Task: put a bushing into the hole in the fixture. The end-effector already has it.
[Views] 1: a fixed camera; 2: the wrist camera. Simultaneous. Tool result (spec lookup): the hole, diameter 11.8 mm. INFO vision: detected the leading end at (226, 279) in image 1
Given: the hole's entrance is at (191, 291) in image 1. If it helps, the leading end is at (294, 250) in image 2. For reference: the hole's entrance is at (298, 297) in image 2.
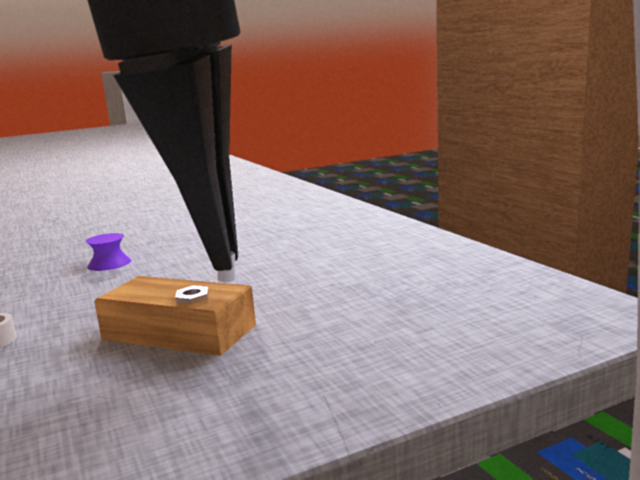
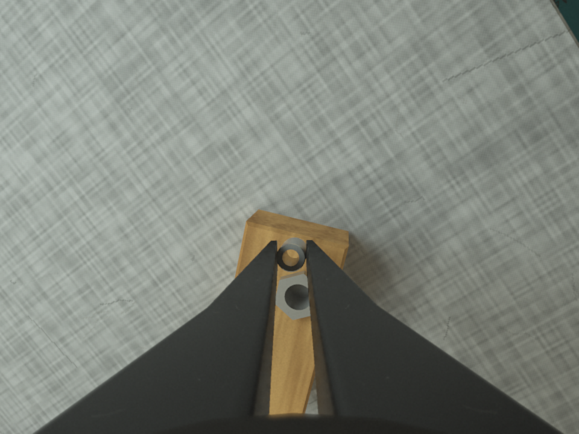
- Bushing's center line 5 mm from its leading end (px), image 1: (226, 271)
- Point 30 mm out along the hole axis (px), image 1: (185, 245)
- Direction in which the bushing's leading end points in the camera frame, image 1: [-0.05, 0.94, 0.35]
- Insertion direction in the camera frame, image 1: [0.07, 0.95, 0.30]
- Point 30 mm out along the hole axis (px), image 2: (289, 329)
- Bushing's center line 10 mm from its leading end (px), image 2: (292, 254)
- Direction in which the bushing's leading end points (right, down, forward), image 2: [0.10, -0.09, 0.99]
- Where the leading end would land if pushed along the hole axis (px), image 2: (296, 245)
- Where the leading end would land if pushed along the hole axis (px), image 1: (227, 291)
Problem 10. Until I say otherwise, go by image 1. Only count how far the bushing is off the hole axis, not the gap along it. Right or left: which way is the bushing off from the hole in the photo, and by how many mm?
Right, 21.6 mm
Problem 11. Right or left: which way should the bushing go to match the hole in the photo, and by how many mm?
Left, 21.6 mm
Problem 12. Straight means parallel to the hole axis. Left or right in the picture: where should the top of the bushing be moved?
Left
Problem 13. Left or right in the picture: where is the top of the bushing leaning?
Right
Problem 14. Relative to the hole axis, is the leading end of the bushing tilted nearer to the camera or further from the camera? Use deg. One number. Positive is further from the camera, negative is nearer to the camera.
4.4
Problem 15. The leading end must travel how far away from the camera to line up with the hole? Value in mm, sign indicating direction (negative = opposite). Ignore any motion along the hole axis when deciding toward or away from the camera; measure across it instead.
8.1
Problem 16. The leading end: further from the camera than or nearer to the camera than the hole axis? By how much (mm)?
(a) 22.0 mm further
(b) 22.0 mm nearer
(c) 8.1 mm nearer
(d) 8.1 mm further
c
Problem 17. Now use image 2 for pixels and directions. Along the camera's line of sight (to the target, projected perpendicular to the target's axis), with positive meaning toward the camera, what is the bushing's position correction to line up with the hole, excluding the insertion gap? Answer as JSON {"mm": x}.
{"mm": -21.8}
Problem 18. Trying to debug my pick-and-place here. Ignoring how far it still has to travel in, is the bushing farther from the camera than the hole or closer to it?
Closer
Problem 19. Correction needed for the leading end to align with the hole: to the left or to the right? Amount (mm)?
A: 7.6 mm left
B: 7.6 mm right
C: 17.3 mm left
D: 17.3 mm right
B
